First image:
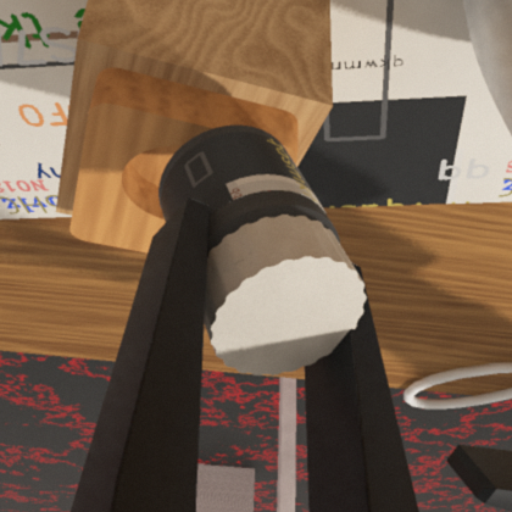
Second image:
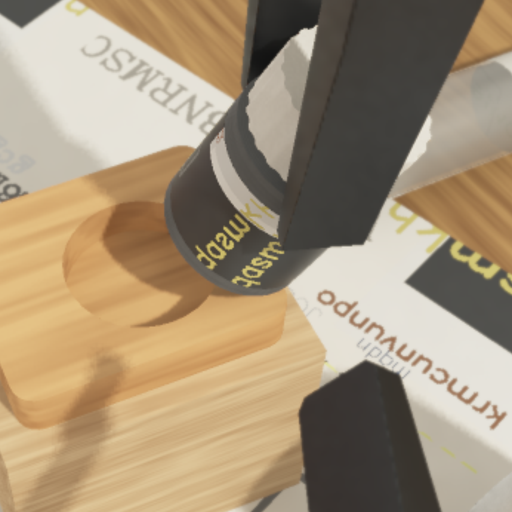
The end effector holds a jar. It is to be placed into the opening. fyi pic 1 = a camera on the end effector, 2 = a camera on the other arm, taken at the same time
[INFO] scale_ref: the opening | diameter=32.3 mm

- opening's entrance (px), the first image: (186, 187)
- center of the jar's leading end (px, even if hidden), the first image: (224, 181)
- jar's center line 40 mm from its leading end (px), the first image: (280, 299)
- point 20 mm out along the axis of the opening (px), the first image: (178, 255)
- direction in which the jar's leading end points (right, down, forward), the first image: [-0.30, -0.62, 0.73]
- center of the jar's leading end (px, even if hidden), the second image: (230, 231)
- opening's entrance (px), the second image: (140, 261)
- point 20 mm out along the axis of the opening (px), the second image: (139, 198)
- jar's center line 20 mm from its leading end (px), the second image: (281, 176)
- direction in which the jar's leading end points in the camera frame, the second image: [-0.38, 0.48, 0.79]
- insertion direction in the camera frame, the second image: [0.05, 0.59, 0.80]
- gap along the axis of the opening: 8.5 mm
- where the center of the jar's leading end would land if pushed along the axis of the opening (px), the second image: (228, 257)
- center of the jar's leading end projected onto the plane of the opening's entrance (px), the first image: (226, 152)
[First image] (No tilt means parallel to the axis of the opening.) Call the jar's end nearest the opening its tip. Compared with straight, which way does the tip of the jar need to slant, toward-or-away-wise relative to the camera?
Toward the camera
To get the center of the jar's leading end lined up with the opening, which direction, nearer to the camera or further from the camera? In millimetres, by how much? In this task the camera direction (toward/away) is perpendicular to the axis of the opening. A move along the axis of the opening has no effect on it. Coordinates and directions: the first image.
further, 15.4 mm
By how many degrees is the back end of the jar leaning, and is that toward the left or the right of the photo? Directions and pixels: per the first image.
17°, toward the right.
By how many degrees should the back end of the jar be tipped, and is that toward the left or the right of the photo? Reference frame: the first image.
17°, toward the left.
